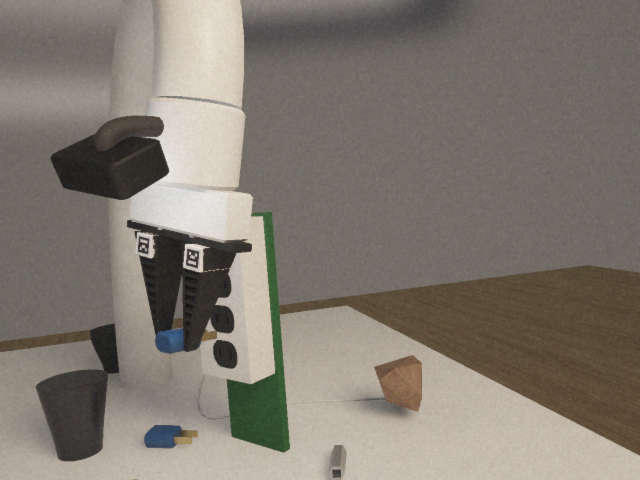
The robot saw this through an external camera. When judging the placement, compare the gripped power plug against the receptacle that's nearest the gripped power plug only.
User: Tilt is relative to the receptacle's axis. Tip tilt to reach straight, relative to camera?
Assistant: 5.2° away from the camera.
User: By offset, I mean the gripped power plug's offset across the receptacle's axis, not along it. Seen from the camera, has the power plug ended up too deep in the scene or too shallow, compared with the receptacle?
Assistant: Too shallow
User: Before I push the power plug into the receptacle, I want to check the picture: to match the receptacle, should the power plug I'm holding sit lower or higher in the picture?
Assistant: higher
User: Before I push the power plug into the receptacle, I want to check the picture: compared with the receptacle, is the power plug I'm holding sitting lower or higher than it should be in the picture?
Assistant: lower
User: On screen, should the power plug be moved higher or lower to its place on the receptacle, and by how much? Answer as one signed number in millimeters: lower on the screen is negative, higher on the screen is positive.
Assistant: +8.9 mm
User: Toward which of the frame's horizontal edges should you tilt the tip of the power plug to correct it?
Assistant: Toward the top edge
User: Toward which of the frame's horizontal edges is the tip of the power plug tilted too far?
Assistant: Toward the bottom edge
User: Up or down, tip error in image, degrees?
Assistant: Down 6.1°
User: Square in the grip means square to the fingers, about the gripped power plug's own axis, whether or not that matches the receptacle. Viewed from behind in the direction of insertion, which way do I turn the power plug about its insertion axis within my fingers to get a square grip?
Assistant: Clockwise
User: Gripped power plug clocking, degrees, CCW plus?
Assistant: +11.9°
